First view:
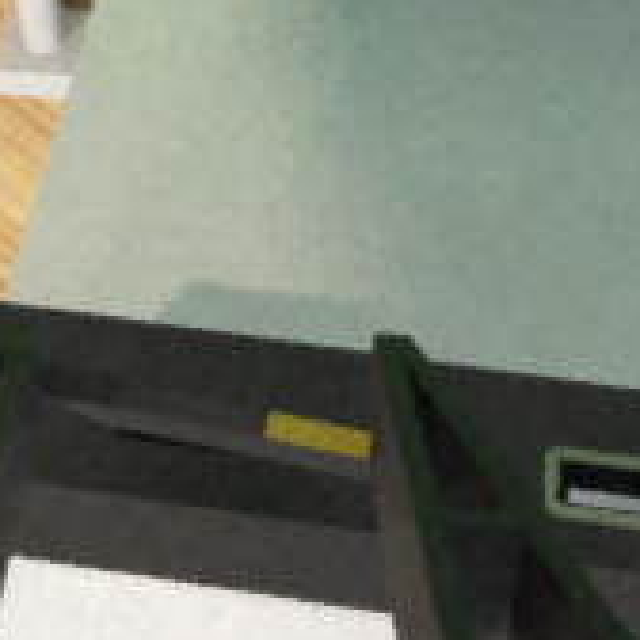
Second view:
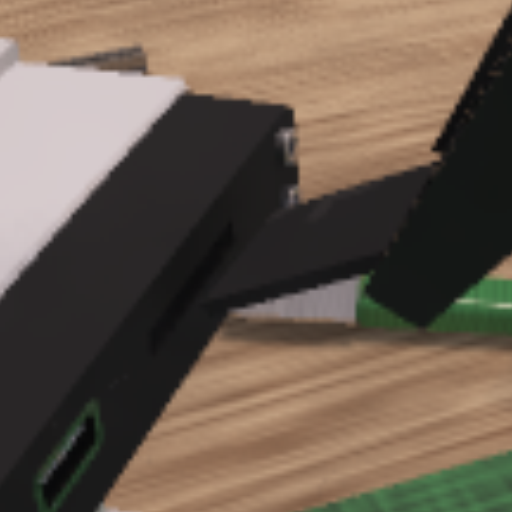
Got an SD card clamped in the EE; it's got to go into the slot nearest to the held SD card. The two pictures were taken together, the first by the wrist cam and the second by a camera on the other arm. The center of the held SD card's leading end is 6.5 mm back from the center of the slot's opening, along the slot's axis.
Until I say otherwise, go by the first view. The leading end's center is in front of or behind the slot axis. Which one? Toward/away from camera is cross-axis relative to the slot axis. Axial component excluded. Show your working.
The first view: leading end at [238, 440], slot at [259, 437]
The second view: leading end at [243, 261], slot at [193, 286]
Let g be the gap along the axis, d the offset away from the first view's camera, and s the offset to the right in the first view
s ≈ -1.8 mm
In the first view it looks -0.3 mm out along the axis: 0.5 g + 0.87 d + 0.01 s = -0.3
In the second view it looks 5.4 mm out along the axis: 0.93 g + 0.26 d - 0.27 s = 5.4
Solving: g = 6.4 mm, d = -4.0 mm
So: in front

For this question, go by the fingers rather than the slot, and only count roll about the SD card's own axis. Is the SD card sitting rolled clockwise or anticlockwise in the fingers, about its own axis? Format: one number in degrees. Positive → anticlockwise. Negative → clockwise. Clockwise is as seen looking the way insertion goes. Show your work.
Across its leading end, its midline runs from [236, 452] to [241, 428]
Square in the fingers, that would run from [238, 452] to [239, 428]
So it's rolled about 11° clockwise
So: -11

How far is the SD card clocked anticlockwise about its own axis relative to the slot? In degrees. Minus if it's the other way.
-5

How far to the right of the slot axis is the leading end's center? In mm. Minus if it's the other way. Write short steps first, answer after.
Leading end at [238, 440], slot at [259, 437]
Gap along the axis ≈ 6.5 mm
Pushed straight in, it lands at [237, 476]
Its miss has a component of 19.6 px to the left
Scale that way ≈ 10.85 px/mm
Offset = 19.6 / 10.85 = 1.8 mm
So: -1.8

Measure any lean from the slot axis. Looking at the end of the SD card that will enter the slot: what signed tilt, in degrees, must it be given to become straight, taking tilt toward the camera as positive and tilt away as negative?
27°

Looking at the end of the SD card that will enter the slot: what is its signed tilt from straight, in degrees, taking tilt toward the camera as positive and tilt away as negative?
-27°
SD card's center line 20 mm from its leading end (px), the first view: [214, 422]
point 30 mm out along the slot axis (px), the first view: [272, 241]
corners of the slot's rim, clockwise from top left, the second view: [232, 218], [234, 244], [151, 361], [147, 334]
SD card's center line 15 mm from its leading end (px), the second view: [346, 230]
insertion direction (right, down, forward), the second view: [-0.89, -0.24, 0.38]
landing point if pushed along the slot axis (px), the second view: [195, 252]

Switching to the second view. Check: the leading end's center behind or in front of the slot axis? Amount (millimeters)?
1.5 mm in front

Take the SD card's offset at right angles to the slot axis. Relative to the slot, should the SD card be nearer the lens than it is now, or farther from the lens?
Farther

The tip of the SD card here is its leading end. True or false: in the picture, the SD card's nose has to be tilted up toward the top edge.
True

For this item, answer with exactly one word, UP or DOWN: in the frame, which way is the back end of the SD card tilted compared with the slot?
UP
